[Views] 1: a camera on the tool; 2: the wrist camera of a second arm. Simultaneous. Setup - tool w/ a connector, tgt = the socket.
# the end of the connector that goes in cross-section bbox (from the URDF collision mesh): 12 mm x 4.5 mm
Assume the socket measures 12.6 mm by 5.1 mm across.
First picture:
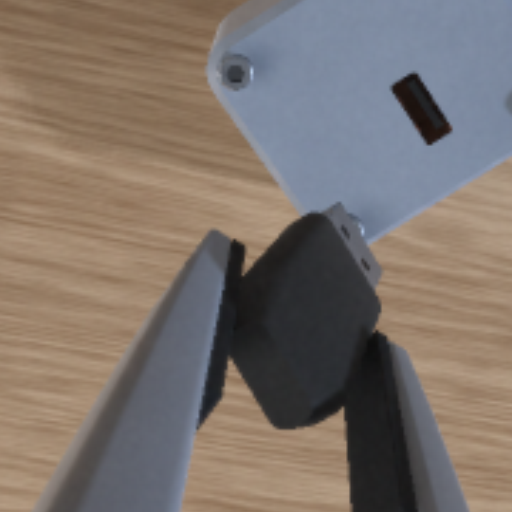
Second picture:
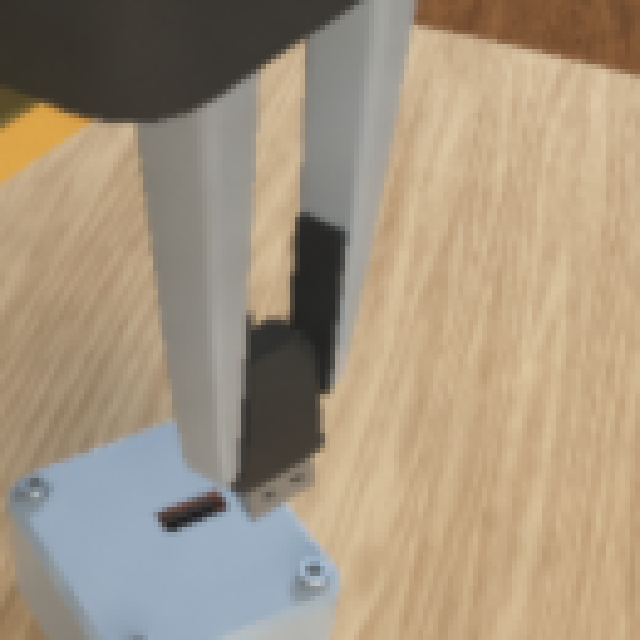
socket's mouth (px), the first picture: [421, 108]
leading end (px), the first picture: [349, 243]
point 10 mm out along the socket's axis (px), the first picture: [431, 128]
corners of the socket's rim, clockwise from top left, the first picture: [389, 86], [415, 70], [453, 130], [428, 146]
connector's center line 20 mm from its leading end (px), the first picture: [319, 292]
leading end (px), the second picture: [277, 493]
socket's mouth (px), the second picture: [192, 511]
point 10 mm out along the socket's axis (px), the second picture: [194, 472]
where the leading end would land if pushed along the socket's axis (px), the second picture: [266, 578]
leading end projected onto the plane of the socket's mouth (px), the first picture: [339, 186]

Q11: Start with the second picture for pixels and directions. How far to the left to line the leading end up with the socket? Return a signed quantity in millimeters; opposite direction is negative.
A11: 13.7

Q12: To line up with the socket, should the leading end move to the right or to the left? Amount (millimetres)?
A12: 13.7 mm left

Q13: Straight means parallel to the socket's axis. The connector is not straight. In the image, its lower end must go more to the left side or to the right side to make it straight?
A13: left

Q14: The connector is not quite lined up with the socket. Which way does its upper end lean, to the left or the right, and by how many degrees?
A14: To the left, 8°

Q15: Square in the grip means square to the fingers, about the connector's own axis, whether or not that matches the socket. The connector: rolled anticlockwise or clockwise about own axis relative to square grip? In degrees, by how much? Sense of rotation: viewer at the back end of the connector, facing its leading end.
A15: 21 degrees clockwise

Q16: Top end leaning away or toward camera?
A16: toward

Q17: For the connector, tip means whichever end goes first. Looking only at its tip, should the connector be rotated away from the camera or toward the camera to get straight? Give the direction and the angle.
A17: Toward the camera, 16°

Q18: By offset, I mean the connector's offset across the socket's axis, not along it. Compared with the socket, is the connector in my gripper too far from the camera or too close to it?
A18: It's too close to the camera.

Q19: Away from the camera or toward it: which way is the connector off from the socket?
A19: toward

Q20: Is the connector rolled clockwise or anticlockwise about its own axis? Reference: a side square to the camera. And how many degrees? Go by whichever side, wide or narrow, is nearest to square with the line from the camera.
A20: 24 degrees anticlockwise
